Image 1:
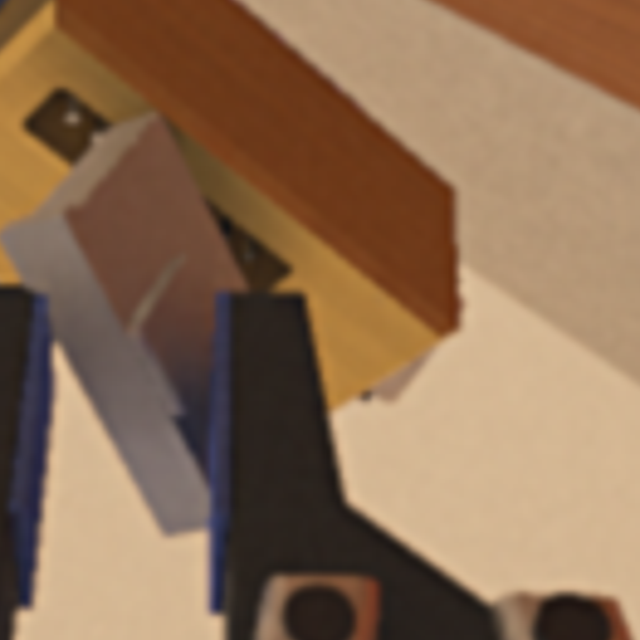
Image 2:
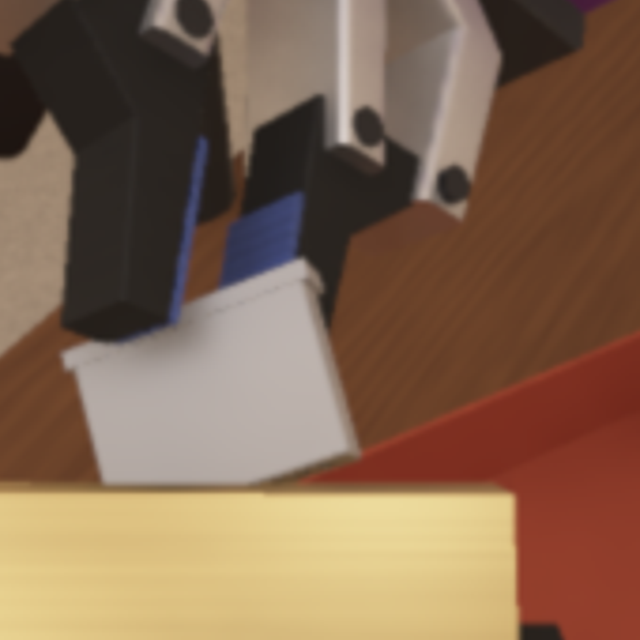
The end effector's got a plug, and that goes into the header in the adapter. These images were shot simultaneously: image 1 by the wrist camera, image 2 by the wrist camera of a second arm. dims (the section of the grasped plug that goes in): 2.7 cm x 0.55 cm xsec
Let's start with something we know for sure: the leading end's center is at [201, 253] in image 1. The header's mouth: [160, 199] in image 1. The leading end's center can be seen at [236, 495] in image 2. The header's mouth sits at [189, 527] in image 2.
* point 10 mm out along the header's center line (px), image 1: [144, 273]
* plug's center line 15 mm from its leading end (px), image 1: [141, 345]
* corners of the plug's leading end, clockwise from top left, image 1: [106, 127], [160, 109], [292, 374], [239, 386]
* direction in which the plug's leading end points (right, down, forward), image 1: [0.33, -0.47, 0.82]
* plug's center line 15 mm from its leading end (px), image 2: [201, 363]
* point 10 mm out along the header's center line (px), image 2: [190, 434]
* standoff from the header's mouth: 3 mm
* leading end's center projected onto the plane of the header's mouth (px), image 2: [236, 528]
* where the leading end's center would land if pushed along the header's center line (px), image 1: [205, 228]
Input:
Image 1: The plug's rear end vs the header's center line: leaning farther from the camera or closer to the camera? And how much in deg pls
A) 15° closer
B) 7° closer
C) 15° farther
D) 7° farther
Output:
B
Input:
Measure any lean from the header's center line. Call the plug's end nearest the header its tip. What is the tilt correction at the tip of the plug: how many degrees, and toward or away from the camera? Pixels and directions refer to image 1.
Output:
7° toward the camera
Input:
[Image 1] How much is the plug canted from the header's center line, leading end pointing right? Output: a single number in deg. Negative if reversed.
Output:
13
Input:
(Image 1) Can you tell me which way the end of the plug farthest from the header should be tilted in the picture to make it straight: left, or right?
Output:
Right
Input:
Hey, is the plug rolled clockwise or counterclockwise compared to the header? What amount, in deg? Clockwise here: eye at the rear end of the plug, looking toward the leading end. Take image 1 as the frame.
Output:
19° clockwise
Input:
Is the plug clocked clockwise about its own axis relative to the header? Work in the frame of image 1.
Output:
yes
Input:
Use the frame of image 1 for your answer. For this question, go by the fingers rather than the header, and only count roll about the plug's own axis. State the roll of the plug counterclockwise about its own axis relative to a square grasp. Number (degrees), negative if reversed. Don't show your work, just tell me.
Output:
29
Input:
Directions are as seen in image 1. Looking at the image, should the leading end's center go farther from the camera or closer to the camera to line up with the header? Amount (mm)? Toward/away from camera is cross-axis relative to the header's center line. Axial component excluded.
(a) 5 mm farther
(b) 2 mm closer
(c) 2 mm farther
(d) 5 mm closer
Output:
b
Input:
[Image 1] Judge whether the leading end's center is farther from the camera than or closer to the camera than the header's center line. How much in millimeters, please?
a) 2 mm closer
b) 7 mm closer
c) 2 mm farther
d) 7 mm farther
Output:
c
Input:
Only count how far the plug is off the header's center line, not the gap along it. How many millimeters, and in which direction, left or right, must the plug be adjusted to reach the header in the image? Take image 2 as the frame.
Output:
5 mm, left
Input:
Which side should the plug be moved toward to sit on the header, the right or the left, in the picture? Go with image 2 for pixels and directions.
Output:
left
